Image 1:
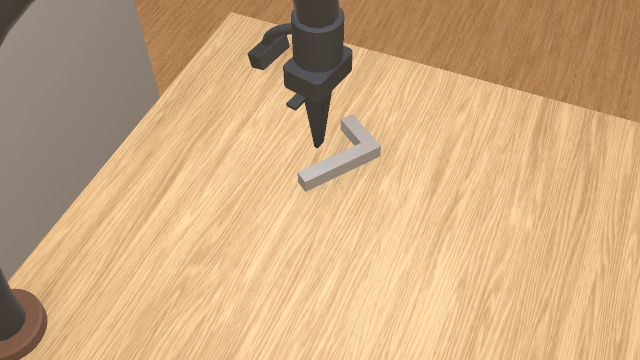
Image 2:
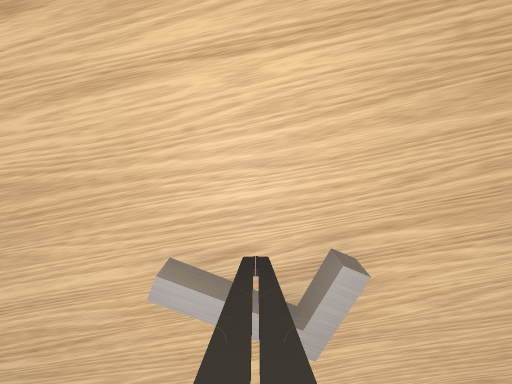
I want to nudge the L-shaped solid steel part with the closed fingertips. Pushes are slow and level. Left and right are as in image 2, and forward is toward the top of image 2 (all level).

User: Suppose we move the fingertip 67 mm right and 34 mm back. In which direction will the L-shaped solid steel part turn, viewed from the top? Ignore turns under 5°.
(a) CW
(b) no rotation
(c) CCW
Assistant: a

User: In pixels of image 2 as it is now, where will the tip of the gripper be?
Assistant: (353, 303)

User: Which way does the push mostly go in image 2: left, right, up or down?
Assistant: right

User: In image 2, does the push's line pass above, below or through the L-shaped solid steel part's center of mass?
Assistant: Above it
